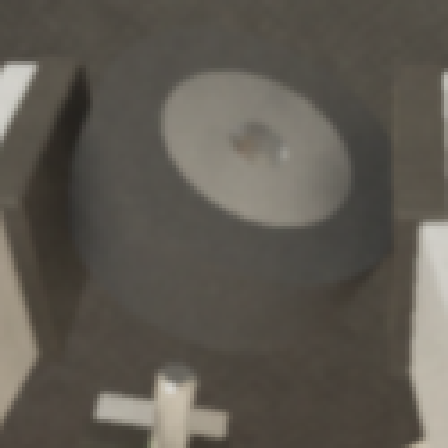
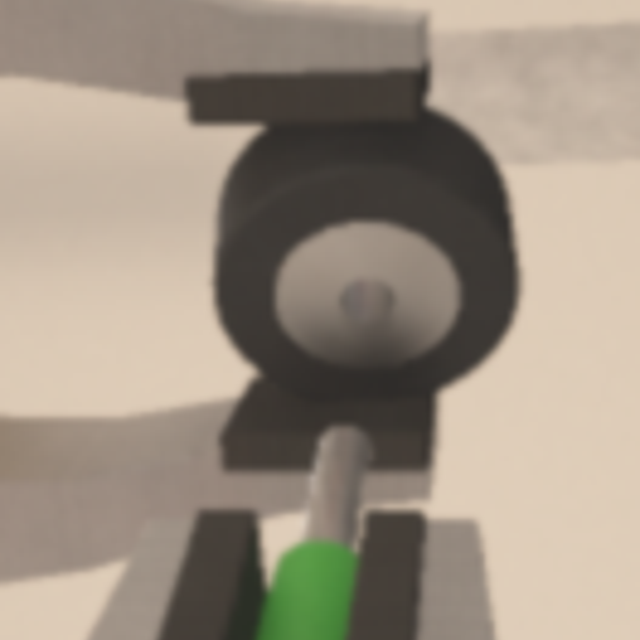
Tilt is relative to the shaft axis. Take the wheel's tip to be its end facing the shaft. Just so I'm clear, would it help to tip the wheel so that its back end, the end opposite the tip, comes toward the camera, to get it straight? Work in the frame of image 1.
No
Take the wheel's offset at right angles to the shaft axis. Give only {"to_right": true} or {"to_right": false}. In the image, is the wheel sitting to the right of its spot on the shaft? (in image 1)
{"to_right": true}
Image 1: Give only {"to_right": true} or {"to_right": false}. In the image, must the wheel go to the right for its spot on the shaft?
{"to_right": false}
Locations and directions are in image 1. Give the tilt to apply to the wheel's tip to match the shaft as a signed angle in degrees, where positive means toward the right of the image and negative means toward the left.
+15°
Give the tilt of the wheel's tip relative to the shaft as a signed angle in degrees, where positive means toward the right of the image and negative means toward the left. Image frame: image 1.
-15°
